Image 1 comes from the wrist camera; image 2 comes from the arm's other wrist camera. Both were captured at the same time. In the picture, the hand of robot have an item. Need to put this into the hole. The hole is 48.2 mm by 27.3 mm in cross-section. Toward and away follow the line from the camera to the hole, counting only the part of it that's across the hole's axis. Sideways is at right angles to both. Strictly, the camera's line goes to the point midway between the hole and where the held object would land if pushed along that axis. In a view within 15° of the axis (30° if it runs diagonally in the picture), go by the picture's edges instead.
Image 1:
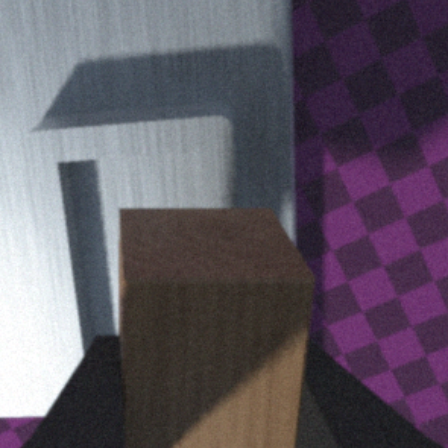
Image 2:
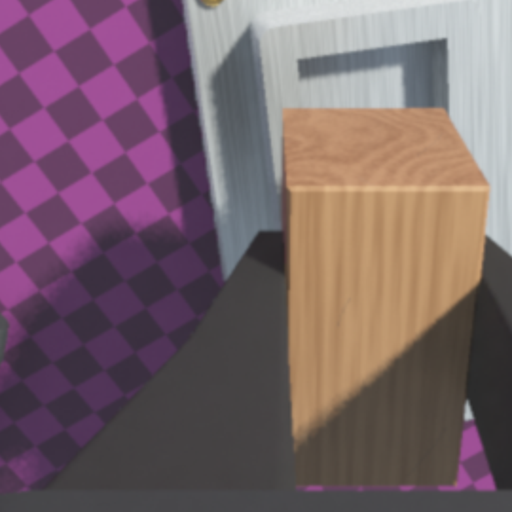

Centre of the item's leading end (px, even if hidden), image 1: [188, 335]
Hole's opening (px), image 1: [139, 275]
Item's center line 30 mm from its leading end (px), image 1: [209, 430]
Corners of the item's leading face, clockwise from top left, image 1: [122, 209], [267, 209], [247, 445], [119, 445]
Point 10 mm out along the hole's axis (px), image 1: [134, 295]
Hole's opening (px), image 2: [380, 174]
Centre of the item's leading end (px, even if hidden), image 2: [356, 242]
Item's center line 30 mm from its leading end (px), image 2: [378, 346]
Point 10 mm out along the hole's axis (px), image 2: [394, 194]
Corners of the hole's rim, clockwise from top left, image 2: [296, 59], [447, 37], [454, 275], [320, 297]
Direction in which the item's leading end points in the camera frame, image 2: [0.00, -0.41, 0.91]
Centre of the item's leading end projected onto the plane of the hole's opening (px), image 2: [323, 180]
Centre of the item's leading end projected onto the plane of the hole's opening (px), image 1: [194, 274]
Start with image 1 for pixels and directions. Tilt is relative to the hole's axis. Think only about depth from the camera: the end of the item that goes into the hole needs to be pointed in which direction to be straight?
Toward the camera
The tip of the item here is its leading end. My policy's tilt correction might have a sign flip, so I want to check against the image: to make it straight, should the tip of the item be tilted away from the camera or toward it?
The tip should be tilted toward the camera.
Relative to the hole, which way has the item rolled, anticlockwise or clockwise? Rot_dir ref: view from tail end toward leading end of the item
Clockwise
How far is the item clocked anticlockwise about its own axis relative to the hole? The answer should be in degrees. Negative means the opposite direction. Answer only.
-6
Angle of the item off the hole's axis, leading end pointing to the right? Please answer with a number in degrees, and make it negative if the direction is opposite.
-7
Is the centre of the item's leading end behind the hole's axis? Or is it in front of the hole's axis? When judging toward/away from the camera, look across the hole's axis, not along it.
In front
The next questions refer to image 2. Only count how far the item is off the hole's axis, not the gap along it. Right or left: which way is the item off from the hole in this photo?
It's off to the left.
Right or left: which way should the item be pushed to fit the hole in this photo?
It should be pushed to the right.
